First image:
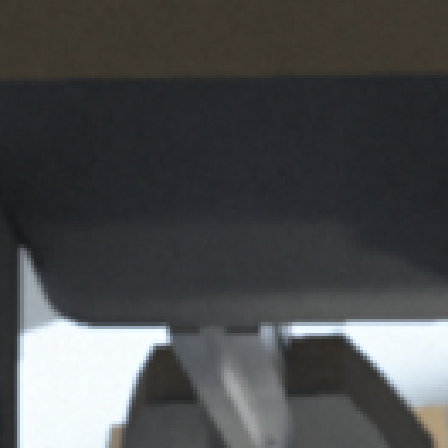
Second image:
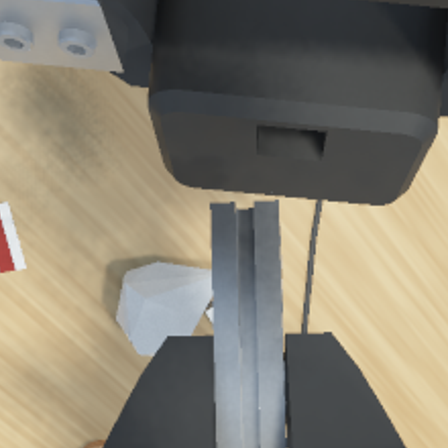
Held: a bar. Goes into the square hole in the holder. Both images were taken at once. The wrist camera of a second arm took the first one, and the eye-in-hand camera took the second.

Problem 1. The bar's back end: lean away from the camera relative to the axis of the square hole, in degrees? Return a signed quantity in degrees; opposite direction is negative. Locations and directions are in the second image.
0

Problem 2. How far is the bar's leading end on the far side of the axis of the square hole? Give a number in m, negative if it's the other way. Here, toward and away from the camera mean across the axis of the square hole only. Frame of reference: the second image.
0.0005

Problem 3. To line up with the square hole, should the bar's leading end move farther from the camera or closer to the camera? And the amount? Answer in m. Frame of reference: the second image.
Closer, 0.0005 m

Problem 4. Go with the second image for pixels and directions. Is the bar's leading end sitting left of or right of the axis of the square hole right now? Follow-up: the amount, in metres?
Left, 0.0056 m

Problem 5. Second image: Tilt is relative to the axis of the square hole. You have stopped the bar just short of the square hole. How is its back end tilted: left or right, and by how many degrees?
Right, 7°

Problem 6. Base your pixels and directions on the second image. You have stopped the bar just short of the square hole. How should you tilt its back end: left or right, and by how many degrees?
Left, 7°

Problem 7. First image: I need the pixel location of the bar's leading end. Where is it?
(216, 289)

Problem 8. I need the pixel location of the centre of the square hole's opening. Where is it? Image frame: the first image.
(268, 247)

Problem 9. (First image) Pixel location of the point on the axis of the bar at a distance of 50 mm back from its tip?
(275, 427)

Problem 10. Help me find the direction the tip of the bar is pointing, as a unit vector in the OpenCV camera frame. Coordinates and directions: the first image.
[-0.12, -0.45, -0.89]

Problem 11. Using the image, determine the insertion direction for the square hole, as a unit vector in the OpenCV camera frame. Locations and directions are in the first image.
[0.00, -0.45, -0.89]

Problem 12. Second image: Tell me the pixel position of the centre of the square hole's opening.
(290, 143)

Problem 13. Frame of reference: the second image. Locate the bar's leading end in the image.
(246, 213)

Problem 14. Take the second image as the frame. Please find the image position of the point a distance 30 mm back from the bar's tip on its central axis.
(252, 410)

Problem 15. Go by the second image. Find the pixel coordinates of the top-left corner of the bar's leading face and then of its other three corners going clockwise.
(210, 203), (278, 199), (280, 223), (217, 225)

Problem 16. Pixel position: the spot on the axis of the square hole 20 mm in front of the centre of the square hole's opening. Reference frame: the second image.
(278, 273)

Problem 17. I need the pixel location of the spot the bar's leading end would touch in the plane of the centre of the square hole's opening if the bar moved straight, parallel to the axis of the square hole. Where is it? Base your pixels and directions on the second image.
(253, 141)

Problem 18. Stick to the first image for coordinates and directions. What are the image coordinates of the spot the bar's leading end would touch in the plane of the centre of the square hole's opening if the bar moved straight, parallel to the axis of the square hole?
(211, 245)

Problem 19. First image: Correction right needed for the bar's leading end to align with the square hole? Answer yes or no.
Yes
